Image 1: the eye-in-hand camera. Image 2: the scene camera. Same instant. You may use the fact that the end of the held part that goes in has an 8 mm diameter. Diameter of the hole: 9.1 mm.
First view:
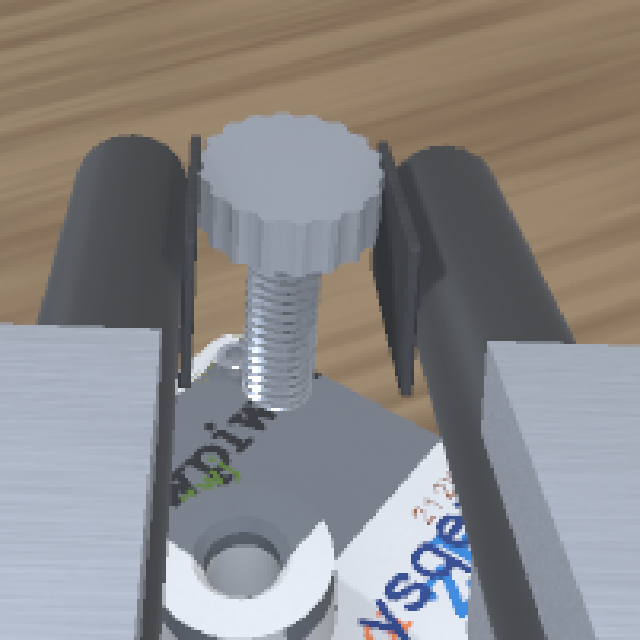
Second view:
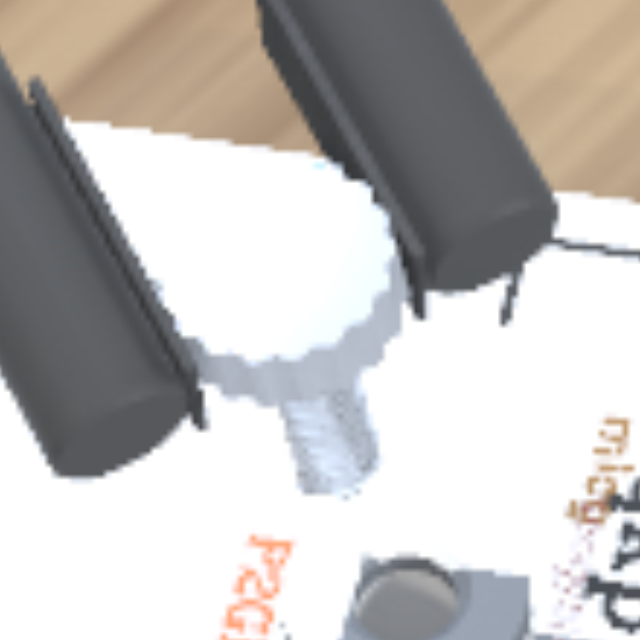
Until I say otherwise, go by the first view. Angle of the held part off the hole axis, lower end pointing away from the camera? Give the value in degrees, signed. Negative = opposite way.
0

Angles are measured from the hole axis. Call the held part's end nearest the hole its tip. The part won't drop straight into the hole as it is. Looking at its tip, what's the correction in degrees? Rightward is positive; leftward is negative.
+5°

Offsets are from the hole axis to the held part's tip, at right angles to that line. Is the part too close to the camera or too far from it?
Too far

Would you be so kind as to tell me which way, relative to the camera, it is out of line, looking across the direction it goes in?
Away from the camera
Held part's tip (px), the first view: (276, 386)
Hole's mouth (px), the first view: (241, 556)
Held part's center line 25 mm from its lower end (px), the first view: (289, 201)
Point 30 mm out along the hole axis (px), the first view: (227, 357)
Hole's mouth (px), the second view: (404, 591)
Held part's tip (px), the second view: (335, 463)
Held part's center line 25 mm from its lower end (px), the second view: (284, 291)
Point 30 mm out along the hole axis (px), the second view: (379, 387)
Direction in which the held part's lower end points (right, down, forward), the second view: [0.12, 0.46, 0.88]
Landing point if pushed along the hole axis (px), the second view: (357, 626)
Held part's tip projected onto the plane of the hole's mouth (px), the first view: (285, 545)

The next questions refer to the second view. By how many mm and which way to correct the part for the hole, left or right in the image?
4.4 mm right

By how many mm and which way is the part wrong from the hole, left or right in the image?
4.4 mm left
